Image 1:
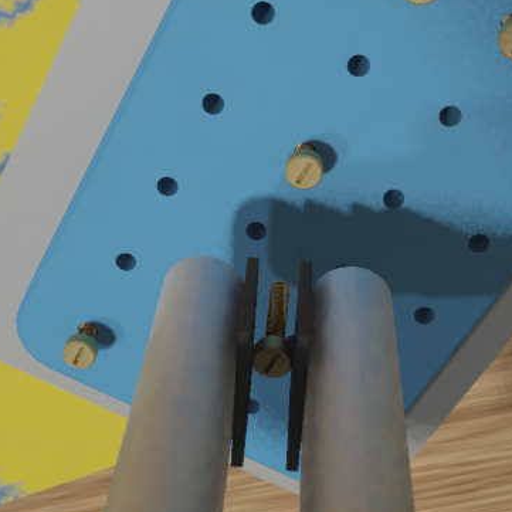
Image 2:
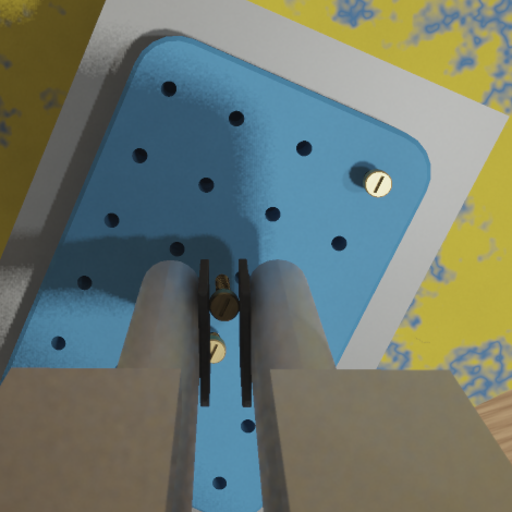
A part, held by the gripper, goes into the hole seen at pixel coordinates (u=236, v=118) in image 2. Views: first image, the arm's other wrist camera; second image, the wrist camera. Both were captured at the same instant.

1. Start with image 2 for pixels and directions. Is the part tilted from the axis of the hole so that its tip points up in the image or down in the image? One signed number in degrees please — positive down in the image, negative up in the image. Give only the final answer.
2

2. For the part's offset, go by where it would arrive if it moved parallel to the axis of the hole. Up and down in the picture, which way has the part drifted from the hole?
Down

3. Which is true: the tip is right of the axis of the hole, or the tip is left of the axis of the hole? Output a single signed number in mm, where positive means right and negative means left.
-2.7
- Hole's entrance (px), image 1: (250, 406)
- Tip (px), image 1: (280, 288)
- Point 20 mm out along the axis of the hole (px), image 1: (242, 482)
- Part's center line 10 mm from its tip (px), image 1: (276, 325)
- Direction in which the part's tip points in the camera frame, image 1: [0.07, -0.54, 0.84]
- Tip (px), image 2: (222, 280)
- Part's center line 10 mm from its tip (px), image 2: (223, 293)
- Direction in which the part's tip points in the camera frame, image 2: [0.06, -0.15, 0.99]
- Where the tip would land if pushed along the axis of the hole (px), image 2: (221, 264)
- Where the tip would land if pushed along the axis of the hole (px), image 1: (283, 249)

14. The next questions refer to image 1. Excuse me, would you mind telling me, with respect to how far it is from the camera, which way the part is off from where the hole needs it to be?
Too near the camera

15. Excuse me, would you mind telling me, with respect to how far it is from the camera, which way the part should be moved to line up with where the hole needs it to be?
Farther from the camera
